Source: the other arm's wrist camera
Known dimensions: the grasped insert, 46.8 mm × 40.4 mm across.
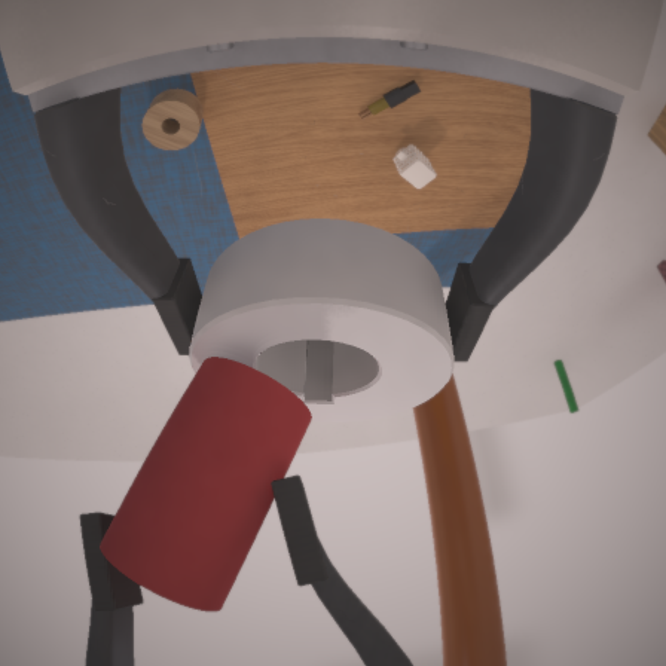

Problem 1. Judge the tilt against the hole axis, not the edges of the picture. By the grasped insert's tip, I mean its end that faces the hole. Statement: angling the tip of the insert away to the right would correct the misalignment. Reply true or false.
false

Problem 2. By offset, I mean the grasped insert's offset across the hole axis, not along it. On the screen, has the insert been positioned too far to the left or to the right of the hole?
It has been positioned too far to the left.

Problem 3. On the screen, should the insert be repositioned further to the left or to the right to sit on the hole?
It should be repositioned further to the right.

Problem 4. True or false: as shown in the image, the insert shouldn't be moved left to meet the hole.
True

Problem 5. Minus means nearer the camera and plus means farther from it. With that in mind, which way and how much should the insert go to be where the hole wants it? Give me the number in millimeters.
-4.6 mm
